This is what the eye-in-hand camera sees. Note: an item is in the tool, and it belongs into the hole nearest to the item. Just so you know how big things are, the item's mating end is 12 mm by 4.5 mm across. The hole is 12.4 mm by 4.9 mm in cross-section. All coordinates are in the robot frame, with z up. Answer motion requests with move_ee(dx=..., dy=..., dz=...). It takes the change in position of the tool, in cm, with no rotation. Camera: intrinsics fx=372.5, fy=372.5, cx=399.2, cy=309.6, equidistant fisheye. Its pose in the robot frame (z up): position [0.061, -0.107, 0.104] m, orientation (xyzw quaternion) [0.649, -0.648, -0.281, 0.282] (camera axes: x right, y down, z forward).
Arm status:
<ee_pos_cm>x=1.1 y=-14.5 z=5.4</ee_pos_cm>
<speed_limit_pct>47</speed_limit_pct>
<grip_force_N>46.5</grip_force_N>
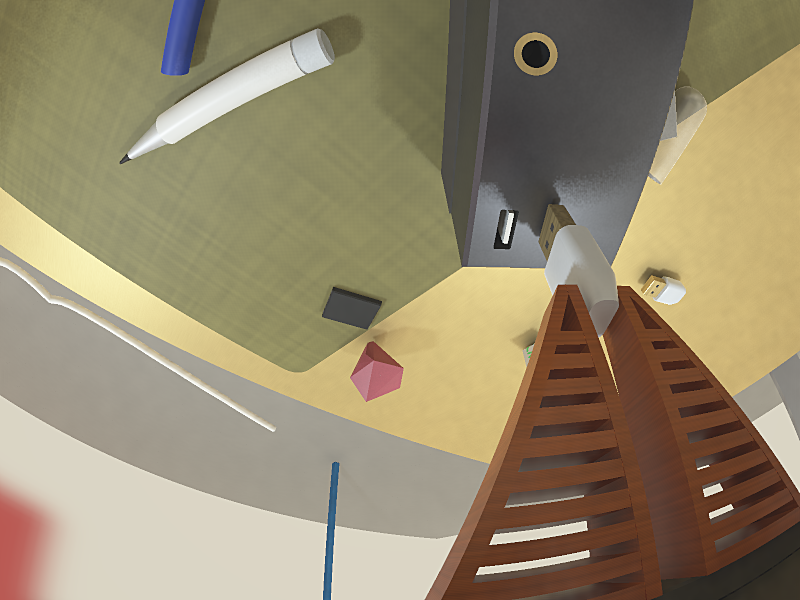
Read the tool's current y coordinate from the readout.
-14.5 cm
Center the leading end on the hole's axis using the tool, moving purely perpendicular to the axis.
move_ee(dx=-0.4, dy=1.1, dz=0.0)
